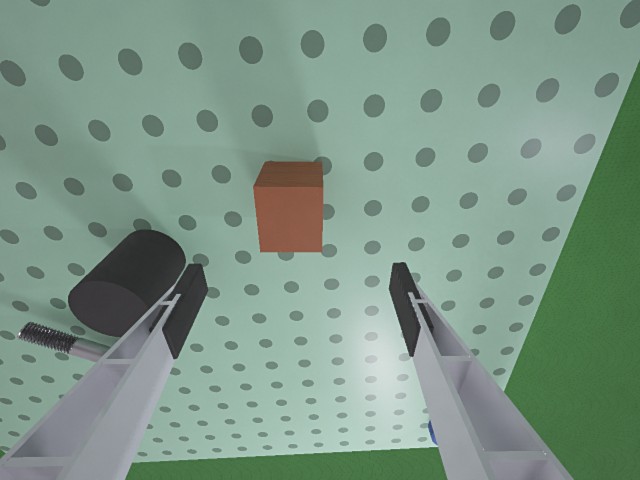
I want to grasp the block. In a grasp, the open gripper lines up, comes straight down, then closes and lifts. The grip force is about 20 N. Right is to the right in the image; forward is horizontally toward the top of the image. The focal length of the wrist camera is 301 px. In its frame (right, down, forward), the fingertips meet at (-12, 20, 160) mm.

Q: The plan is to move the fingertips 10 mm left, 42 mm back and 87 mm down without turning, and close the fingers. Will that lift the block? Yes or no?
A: No
